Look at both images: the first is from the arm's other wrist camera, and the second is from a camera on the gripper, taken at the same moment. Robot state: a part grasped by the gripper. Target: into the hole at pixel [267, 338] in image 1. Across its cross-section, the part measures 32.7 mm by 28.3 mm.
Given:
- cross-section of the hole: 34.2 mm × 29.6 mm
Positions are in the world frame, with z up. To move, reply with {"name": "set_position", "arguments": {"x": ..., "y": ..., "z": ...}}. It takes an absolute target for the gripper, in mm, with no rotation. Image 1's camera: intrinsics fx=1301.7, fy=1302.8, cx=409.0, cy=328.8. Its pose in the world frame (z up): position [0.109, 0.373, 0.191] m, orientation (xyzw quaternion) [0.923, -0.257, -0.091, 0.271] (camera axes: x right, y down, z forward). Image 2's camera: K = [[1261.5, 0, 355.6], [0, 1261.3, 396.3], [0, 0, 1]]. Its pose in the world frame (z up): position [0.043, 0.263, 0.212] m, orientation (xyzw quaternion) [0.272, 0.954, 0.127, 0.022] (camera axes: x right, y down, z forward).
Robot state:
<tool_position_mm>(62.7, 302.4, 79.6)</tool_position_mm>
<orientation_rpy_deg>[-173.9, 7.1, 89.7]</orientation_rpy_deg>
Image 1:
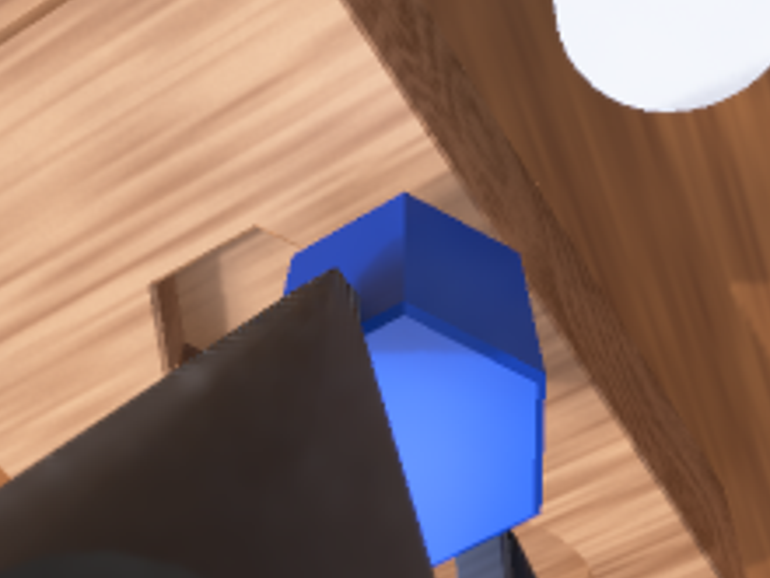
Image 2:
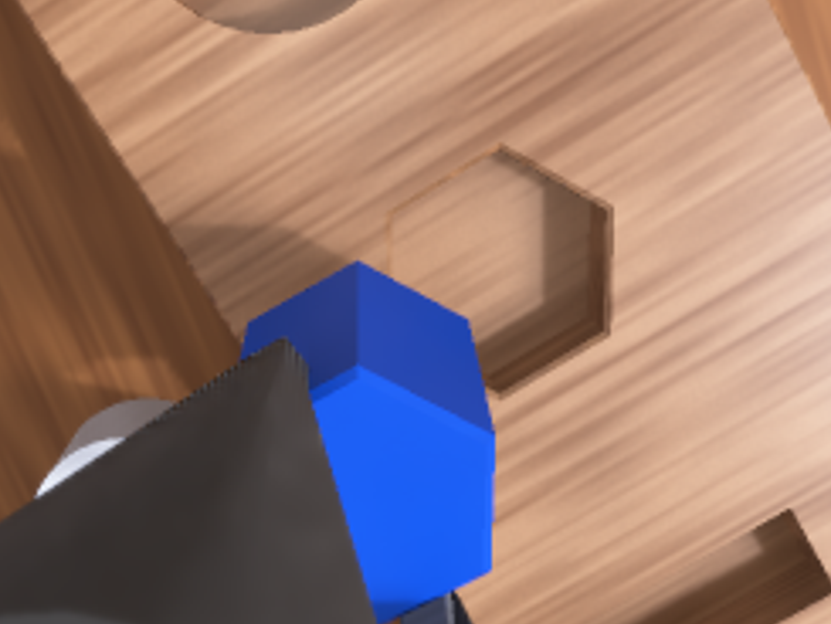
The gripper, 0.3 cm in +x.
{"name": "set_position", "arguments": {"x": 65.7, "y": 302.4, "z": 79.6}}
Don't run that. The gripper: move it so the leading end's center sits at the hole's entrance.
{"name": "set_position", "arguments": {"x": 39.8, "y": 302.9, "z": 68.9}}
